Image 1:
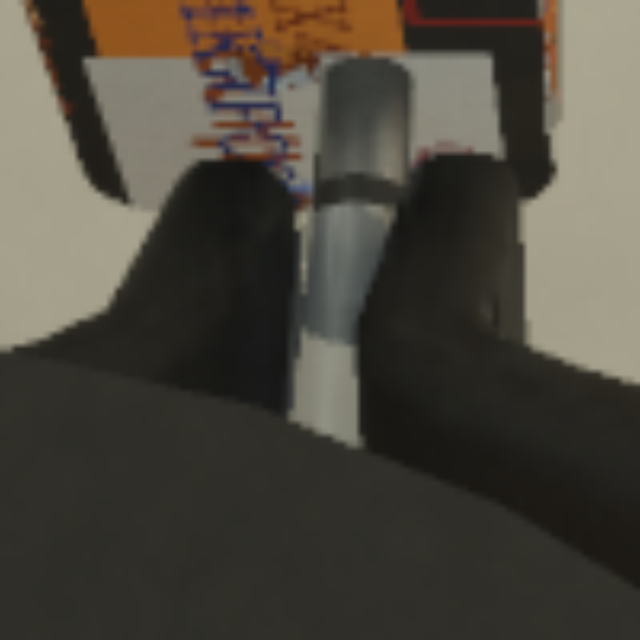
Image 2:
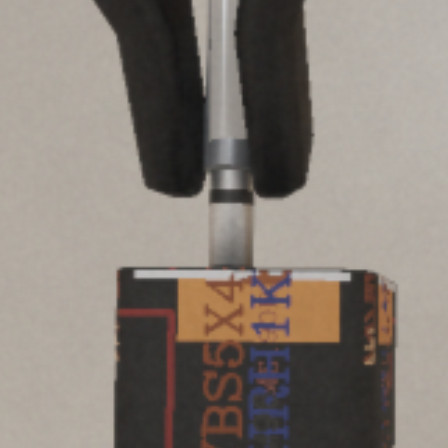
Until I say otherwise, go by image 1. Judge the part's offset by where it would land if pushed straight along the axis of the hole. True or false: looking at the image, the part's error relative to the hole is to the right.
True
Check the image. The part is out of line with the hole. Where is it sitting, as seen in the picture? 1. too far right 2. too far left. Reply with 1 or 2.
1
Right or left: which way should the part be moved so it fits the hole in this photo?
left
